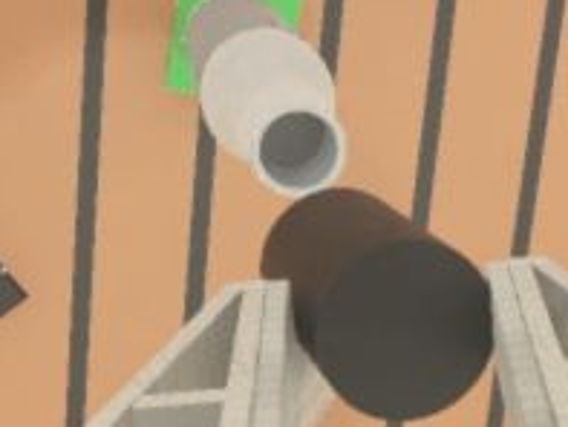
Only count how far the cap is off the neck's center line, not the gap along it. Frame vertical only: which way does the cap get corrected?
Toward the top
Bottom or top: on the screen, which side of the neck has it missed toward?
bottom
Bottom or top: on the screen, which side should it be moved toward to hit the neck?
top
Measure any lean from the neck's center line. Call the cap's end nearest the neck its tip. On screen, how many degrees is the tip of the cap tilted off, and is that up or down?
2.8°, down
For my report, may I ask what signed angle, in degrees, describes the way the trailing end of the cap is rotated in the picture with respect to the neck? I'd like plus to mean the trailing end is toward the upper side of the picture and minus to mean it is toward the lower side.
+2.8°
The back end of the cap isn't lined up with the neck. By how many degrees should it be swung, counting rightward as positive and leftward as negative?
-5.4°
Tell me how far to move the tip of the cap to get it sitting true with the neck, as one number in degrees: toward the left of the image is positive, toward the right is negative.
-5.4°
